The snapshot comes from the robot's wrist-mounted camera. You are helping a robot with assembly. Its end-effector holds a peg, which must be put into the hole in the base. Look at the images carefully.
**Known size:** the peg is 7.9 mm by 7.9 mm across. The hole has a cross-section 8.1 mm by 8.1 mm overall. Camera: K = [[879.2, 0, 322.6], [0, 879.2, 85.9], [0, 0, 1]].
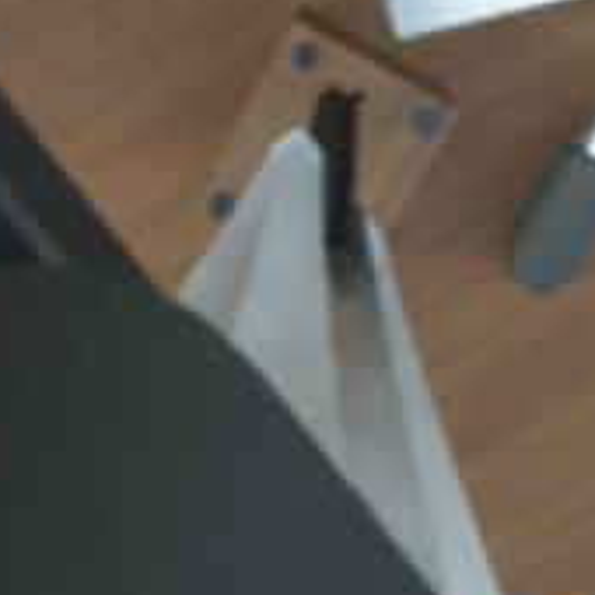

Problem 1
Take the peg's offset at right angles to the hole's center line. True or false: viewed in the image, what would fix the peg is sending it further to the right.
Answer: True

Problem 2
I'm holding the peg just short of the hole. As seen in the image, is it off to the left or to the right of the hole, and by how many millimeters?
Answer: To the left, 1.6 mm

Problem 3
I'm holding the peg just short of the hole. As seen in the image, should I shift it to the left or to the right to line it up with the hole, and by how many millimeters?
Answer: To the right, 1.6 mm

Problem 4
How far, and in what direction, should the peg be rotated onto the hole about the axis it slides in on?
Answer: 26 degrees counterclockwise

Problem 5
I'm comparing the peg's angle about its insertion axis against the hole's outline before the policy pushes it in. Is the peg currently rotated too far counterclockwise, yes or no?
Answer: No.

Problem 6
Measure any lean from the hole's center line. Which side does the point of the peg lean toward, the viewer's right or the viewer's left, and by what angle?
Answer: The viewer's right, 3°

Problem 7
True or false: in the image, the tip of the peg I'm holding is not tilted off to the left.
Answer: True

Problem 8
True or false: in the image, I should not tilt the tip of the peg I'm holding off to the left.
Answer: False

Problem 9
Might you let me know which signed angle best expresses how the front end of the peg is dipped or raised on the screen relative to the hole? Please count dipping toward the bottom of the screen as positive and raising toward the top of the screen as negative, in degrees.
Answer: -4°

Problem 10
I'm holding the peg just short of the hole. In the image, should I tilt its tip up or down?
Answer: Down
